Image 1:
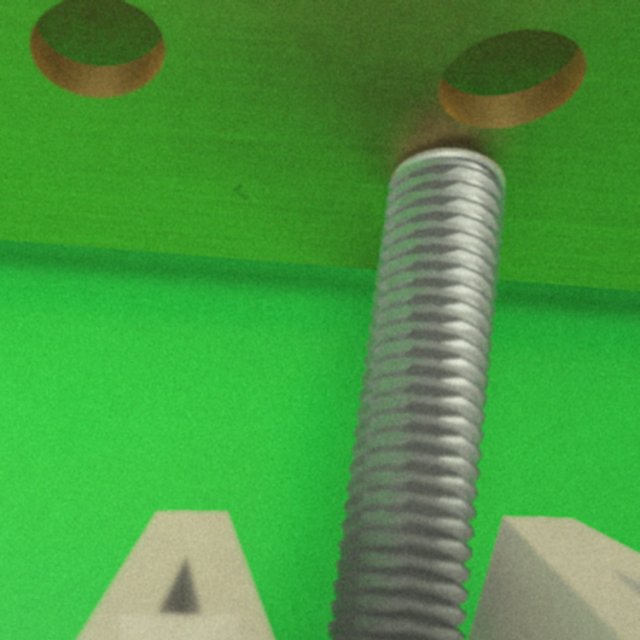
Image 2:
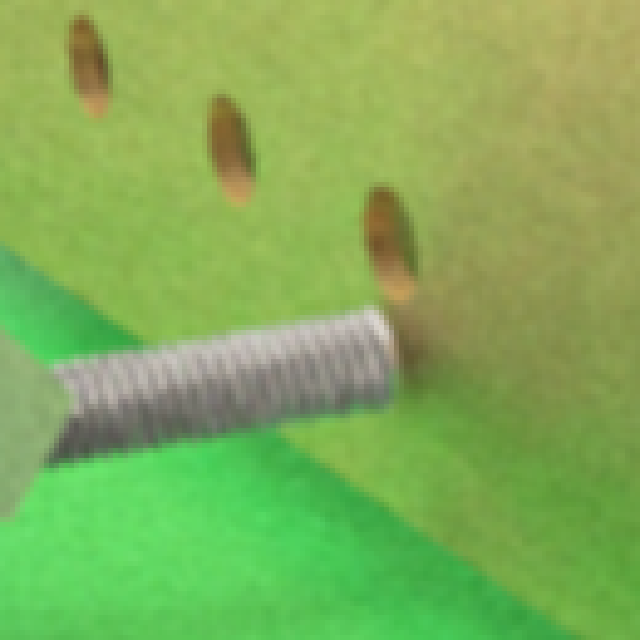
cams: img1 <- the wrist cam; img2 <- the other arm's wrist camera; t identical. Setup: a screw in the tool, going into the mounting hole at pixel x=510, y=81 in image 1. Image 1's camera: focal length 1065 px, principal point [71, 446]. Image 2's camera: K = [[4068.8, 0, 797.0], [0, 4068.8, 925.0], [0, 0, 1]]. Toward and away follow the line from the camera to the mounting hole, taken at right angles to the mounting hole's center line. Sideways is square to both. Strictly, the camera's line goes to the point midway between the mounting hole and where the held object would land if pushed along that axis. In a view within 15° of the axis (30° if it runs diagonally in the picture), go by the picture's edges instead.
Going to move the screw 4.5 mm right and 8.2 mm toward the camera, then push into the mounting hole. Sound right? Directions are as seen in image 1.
Not yet. Tilt the screw's rear end 8 degrees right, pivoting on its tip. Then make that move, and push it straight in.
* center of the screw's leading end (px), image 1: [447, 182]
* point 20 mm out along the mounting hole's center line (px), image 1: [541, 359]
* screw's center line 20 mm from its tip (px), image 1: [417, 435]
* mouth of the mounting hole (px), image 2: [390, 242]
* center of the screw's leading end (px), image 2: [380, 359]
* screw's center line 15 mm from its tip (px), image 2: [189, 393]
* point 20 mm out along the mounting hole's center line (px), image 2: [143, 289]
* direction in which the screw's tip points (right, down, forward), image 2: [0.90, -0.22, 0.37]
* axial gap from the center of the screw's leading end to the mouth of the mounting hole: 0.7 mm
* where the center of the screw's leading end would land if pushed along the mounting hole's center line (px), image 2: [388, 358]
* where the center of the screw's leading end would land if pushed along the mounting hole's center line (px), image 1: [446, 174]
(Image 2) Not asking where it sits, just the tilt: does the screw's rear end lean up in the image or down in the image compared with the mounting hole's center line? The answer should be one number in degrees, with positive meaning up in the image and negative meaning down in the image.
+1
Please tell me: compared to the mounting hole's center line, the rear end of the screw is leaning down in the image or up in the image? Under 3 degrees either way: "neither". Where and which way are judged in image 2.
neither
